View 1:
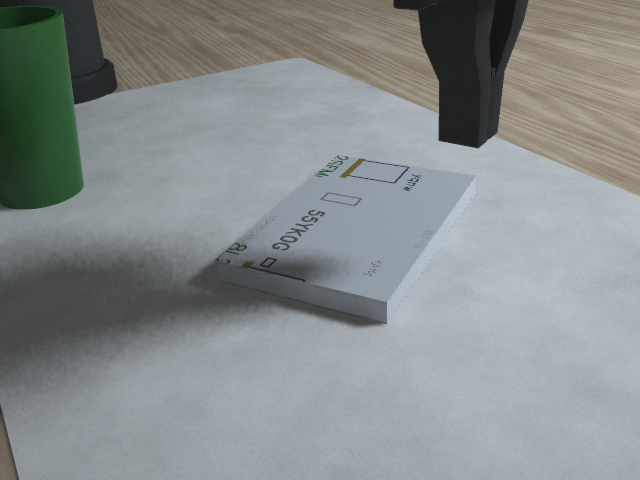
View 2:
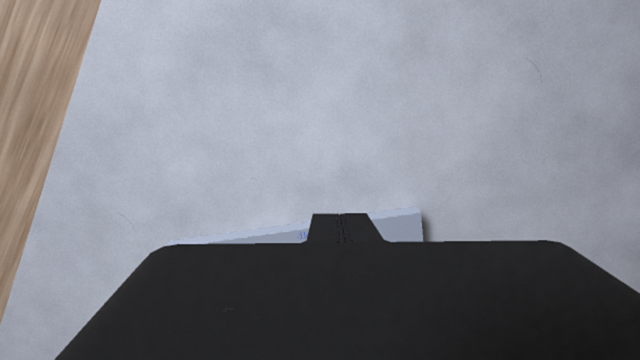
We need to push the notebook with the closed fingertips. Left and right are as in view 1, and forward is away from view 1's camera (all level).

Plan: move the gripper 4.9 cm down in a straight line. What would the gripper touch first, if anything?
Nothing
